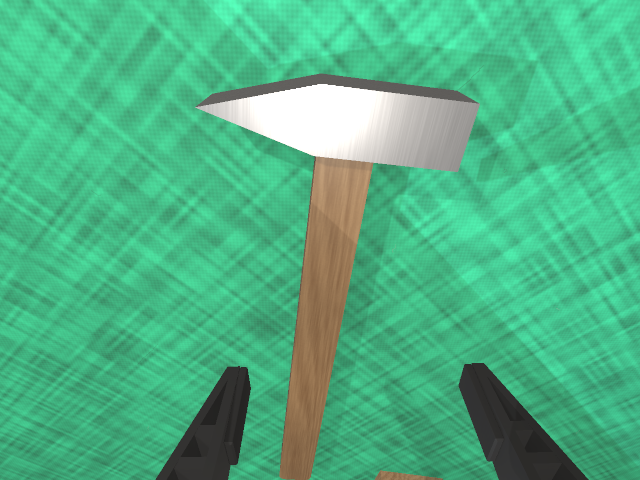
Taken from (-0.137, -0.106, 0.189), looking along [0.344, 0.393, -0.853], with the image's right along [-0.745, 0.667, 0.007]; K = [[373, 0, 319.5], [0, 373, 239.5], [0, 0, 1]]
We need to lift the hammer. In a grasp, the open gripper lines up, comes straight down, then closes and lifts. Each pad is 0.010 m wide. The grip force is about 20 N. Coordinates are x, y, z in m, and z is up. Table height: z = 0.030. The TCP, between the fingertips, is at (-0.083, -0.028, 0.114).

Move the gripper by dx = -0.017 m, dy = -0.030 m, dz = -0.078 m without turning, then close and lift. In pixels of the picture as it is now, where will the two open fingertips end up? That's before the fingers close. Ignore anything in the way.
(253, 175) and (400, 173)

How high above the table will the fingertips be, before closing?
0.005 m

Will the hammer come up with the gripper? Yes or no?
Yes
